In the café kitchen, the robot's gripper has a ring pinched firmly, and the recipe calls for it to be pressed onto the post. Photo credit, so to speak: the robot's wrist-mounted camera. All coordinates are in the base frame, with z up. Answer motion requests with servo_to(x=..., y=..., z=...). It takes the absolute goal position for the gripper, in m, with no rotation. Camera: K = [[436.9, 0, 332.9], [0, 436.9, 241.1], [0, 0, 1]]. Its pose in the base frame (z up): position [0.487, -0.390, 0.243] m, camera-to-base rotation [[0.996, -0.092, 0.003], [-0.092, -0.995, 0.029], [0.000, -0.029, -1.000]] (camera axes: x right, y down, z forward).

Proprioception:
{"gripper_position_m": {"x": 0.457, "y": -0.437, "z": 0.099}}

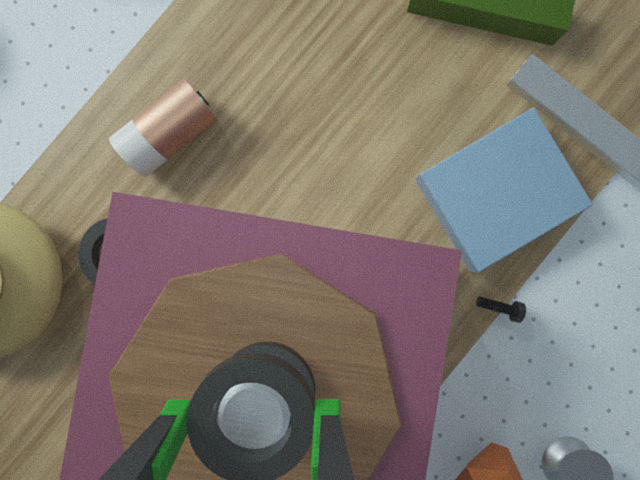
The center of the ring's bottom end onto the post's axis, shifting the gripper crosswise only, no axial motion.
servo_to(x=0.455, y=-0.440, z=0.099)
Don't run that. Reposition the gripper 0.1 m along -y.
servo_to(x=0.457, y=-0.537, z=0.099)
